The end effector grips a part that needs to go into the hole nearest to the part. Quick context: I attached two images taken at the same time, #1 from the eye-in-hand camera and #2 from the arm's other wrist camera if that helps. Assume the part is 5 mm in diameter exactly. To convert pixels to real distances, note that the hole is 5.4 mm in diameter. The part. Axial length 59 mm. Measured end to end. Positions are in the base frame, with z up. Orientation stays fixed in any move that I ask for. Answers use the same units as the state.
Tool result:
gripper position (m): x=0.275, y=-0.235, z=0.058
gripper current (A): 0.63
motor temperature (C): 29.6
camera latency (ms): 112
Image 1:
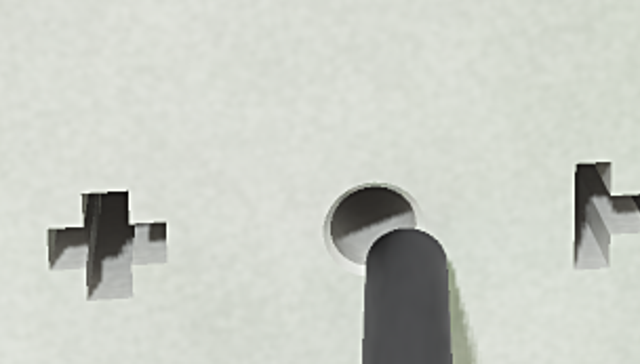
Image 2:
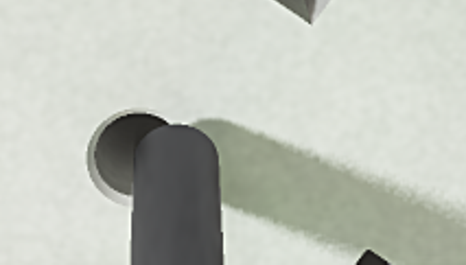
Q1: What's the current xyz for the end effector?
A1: x=0.275, y=-0.235, z=0.058
